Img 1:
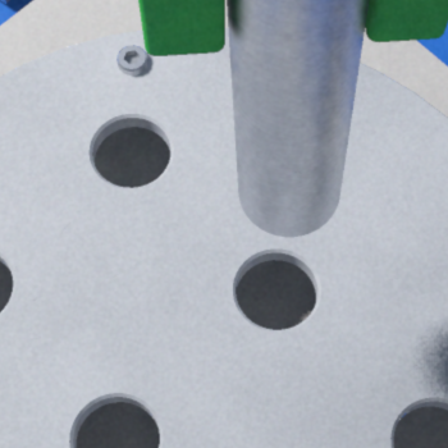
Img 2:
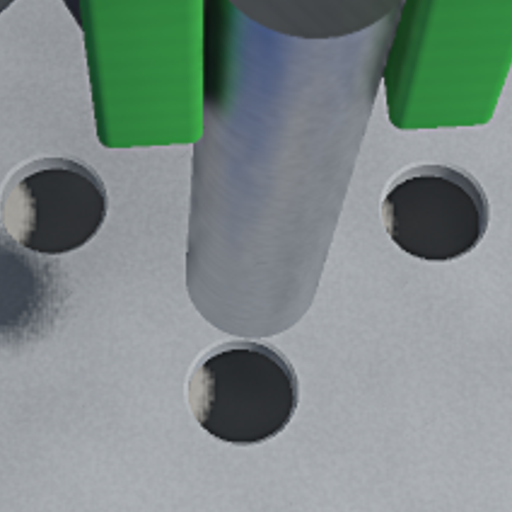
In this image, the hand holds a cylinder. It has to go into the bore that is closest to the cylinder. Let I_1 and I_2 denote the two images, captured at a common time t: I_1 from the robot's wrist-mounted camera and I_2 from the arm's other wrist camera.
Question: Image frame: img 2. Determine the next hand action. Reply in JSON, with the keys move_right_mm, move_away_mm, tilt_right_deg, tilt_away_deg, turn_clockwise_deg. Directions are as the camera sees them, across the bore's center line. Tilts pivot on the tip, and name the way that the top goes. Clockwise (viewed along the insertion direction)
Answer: {"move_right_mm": 0.0, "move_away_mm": -0.1, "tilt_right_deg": -2, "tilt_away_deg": 0, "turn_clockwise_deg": 0}
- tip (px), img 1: (289, 190)
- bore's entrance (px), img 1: (276, 289)
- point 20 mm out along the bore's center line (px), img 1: (282, 249)
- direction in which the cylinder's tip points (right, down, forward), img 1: [0.02, 0.35, 0.94]
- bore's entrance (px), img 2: (241, 390)
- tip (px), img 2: (251, 275)
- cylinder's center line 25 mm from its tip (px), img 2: (269, 177)
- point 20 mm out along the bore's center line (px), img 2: (245, 344)
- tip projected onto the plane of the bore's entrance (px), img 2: (241, 389)
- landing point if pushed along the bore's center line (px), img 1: (276, 290)
